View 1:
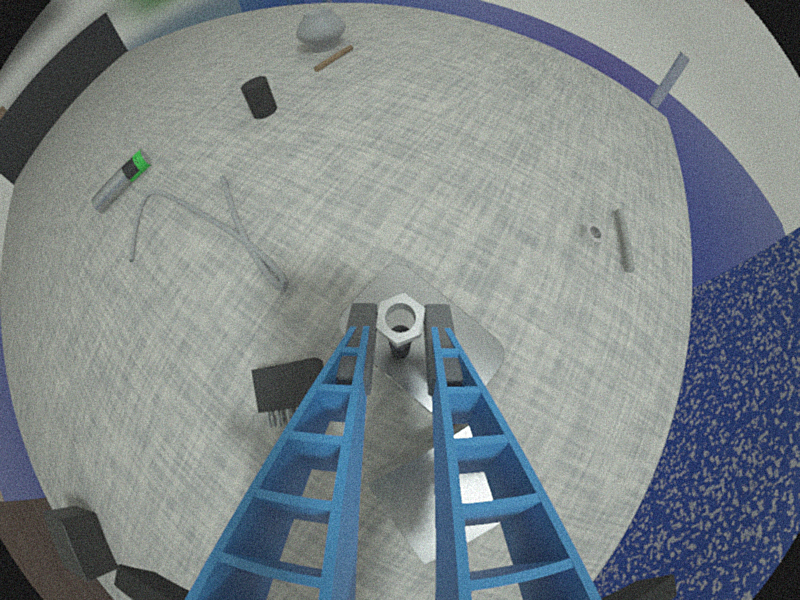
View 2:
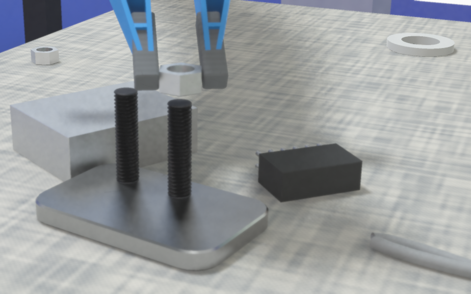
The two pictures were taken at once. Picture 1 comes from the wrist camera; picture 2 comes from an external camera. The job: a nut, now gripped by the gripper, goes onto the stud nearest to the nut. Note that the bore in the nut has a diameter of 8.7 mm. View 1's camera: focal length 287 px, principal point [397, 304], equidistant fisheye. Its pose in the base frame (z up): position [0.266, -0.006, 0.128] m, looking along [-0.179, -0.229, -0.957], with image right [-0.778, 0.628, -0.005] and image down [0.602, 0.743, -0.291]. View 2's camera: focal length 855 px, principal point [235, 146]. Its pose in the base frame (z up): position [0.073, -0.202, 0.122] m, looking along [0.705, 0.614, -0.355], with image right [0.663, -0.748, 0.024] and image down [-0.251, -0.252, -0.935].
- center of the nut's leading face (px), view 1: [400, 323]
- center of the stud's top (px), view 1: [400, 336]
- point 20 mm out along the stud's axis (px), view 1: [400, 322]
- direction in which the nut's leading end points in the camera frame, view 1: [0.01, 0.29, 0.96]
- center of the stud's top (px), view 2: [179, 102]
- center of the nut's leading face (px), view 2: [180, 89]
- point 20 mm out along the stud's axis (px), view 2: [179, 40]
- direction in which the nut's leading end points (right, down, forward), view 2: [-0.02, 0.93, 0.35]
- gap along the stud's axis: 5.1 mm
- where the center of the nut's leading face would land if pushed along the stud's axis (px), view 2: [180, 105]
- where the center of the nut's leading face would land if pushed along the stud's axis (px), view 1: [400, 326]
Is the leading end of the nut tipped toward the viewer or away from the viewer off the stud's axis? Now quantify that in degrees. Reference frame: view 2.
0 degrees
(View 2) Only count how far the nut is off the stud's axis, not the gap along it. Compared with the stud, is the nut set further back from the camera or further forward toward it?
Further forward
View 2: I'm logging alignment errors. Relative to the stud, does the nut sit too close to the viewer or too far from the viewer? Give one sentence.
It sits too close to the viewer.
